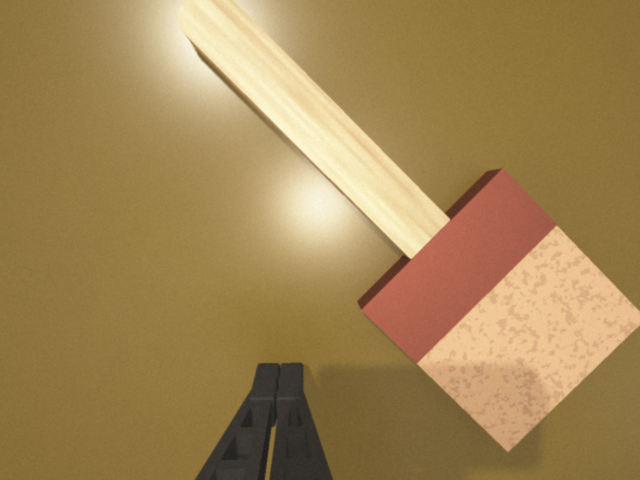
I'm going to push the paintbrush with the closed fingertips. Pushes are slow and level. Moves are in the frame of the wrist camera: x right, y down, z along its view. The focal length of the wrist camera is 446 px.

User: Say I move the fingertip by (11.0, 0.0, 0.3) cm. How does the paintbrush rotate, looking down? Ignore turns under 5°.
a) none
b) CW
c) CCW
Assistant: c

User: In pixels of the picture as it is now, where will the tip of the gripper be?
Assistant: (596, 372)

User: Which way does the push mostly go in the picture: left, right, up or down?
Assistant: right

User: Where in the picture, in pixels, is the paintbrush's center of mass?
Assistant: (436, 249)
